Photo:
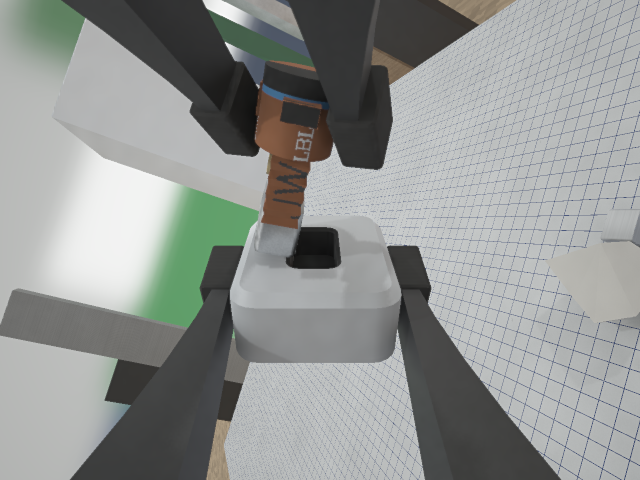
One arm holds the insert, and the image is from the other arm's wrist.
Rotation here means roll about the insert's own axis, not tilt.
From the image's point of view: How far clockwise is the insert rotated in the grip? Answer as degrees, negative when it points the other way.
-21

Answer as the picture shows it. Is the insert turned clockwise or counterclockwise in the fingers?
counterclockwise
